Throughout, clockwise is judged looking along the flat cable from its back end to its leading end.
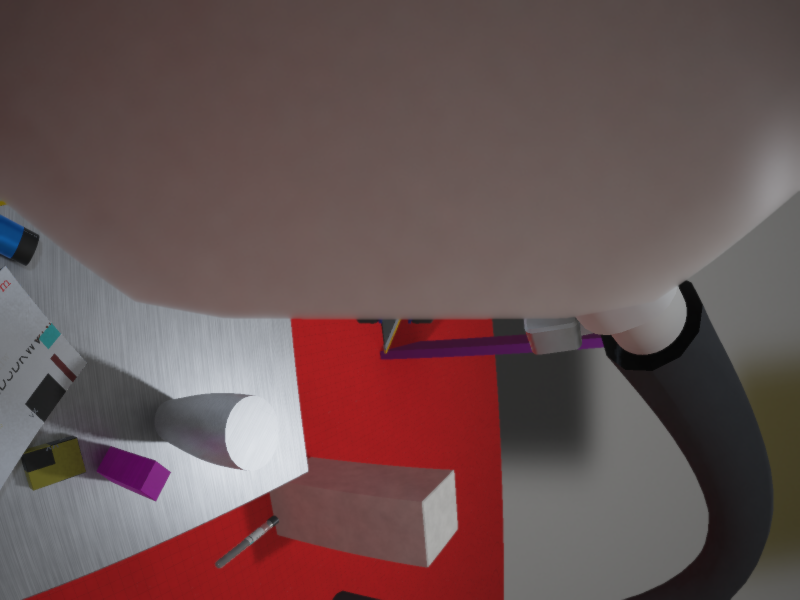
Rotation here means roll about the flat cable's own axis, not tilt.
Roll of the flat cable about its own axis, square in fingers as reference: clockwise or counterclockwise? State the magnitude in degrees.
Clockwise, 22°
